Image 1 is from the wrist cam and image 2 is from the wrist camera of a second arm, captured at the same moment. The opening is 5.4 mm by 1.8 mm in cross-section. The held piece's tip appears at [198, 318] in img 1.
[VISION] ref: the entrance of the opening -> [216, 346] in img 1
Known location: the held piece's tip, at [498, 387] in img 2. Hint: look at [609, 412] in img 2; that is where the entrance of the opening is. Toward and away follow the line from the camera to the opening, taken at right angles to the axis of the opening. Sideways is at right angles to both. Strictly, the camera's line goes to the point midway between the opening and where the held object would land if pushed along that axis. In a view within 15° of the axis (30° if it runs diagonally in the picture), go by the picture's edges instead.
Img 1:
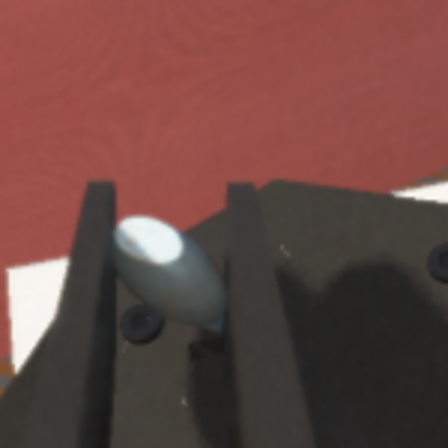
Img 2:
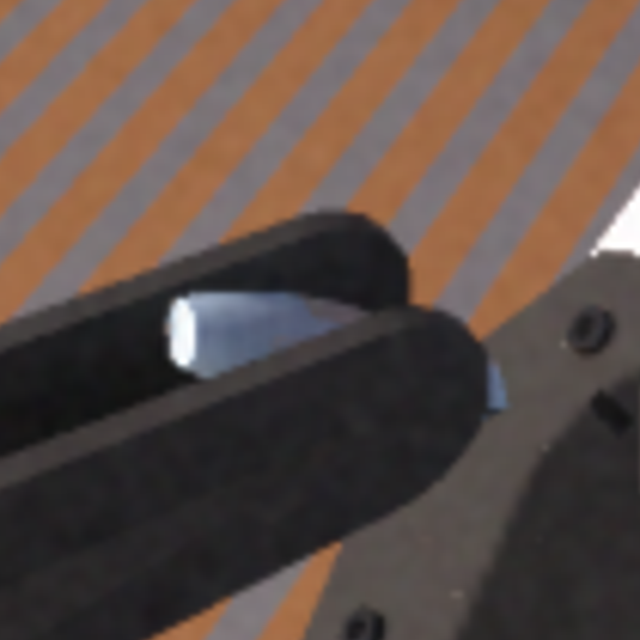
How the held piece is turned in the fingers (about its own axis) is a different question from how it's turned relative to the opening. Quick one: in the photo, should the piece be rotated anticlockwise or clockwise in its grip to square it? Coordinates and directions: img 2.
It should be rotated anticlockwise in its grip.

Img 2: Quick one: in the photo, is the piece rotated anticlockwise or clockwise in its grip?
It's rotated clockwise in its grip.

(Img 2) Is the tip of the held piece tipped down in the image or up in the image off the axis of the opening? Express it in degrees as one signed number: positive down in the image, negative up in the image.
-17

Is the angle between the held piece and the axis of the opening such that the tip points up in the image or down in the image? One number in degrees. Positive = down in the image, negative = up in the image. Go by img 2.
-17

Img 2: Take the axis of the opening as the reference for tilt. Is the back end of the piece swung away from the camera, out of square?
Yes

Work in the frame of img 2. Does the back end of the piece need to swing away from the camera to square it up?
No

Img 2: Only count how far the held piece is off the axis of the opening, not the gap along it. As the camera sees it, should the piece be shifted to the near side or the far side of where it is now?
the near side

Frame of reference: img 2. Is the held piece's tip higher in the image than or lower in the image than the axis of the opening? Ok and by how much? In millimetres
lower, 2.8 mm

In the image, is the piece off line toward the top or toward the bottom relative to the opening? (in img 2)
Toward the bottom

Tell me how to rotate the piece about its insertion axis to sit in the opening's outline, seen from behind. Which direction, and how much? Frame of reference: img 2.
Counterclockwise, 31 degrees

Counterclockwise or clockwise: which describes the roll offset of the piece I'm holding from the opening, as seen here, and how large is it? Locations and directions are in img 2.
Clockwise, 31°.
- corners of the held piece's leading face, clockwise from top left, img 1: [181, 305], [220, 319], [216, 331], [176, 317]
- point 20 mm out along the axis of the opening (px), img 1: [178, 237]
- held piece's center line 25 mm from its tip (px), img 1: [154, 250]
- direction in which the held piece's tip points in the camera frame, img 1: [0.04, 0.30, 0.95]
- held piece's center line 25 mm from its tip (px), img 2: [218, 338]
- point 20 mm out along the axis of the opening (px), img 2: [439, 308]
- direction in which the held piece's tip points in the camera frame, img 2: [0.79, 0.18, 0.59]
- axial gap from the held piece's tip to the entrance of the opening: 10.5 mm
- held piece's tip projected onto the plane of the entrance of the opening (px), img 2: [586, 440]
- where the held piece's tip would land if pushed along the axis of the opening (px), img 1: [218, 372]

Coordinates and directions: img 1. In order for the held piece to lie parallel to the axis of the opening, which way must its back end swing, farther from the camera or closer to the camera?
farther

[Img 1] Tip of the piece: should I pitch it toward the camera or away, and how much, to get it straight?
Toward, 17°
